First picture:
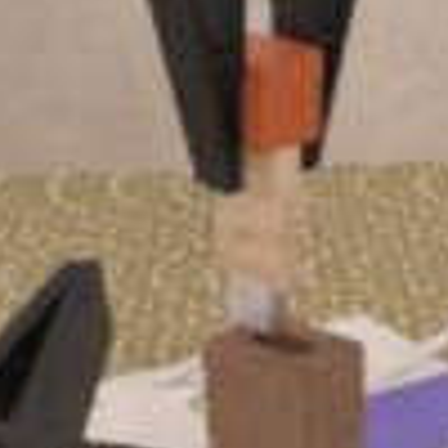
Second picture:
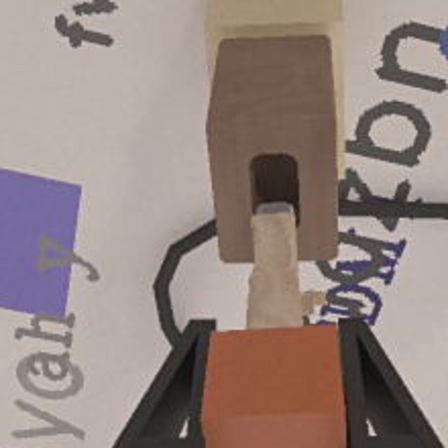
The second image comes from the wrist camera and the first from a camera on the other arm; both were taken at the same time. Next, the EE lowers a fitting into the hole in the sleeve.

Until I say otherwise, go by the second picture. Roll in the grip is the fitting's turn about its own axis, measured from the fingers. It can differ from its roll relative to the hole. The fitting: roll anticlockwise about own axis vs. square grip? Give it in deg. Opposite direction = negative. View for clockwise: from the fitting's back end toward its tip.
4

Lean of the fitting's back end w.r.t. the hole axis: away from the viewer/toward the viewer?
Toward

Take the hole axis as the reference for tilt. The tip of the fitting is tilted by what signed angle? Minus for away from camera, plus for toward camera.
-5°

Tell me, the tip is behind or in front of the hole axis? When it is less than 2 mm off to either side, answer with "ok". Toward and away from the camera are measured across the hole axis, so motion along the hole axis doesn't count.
Behind

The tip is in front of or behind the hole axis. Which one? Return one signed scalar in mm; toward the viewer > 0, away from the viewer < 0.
-7.1

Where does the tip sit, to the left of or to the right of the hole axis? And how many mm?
0.6 mm right

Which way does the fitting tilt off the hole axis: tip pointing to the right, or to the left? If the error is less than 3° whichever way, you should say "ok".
ok
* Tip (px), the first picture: (258, 322)
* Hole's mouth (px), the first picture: (282, 341)
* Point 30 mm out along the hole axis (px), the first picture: (276, 209)
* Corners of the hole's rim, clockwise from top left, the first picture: (241, 338), (269, 326), (323, 344), (295, 357)
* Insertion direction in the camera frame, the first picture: [0.00, 0.94, 0.35]
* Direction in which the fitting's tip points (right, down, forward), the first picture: [-0.05, 0.91, 0.41]
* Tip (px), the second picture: (276, 236)
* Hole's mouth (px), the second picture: (275, 194)
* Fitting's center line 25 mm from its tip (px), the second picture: (277, 314)
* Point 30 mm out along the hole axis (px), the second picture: (271, 297)
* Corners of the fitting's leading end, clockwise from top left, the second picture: (256, 203), (292, 201), (296, 268), (262, 270)
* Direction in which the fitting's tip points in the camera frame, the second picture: [-0.01, -0.56, 0.83]
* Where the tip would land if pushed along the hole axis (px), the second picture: (277, 228)
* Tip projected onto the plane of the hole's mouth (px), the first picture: (259, 333)

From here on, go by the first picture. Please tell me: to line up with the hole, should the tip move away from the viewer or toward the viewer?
Toward
